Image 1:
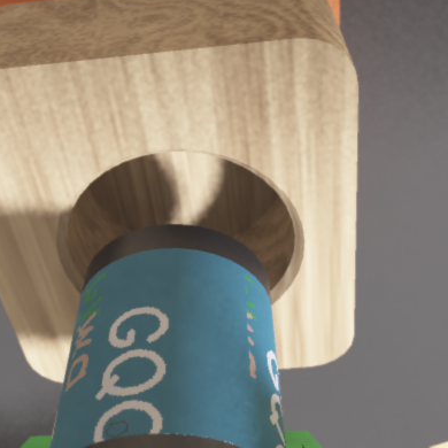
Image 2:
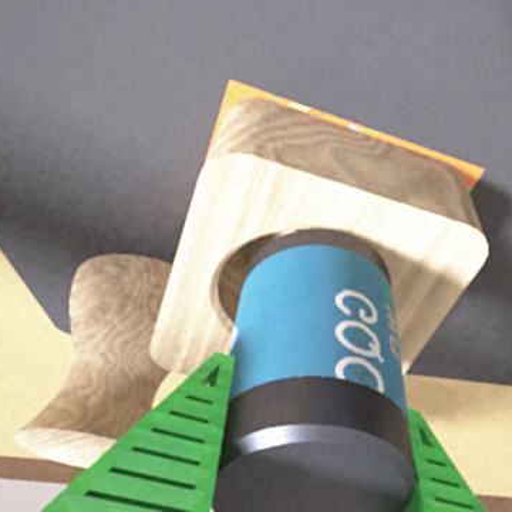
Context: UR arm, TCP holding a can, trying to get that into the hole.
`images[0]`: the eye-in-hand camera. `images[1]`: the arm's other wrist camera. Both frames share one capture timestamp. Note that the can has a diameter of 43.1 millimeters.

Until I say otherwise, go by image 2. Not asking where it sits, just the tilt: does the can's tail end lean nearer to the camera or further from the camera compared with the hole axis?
nearer
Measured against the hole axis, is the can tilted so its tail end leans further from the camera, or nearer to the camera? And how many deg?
nearer, 2°
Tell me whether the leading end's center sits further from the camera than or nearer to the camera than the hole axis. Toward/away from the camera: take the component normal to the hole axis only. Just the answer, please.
nearer
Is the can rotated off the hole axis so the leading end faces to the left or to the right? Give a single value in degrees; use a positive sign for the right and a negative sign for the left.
-1
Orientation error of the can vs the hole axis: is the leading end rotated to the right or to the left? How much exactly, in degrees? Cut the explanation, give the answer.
left, 1°
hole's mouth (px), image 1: (181, 251)
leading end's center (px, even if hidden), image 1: (177, 285)
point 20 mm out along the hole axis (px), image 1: (177, 318)
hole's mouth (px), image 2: (300, 299)
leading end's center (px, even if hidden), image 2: (318, 281)
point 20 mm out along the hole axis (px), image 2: (295, 353)
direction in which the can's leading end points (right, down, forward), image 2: [-0.03, -0.51, 0.86]
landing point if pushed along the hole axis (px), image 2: (318, 279)
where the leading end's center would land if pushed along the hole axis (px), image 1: (177, 283)
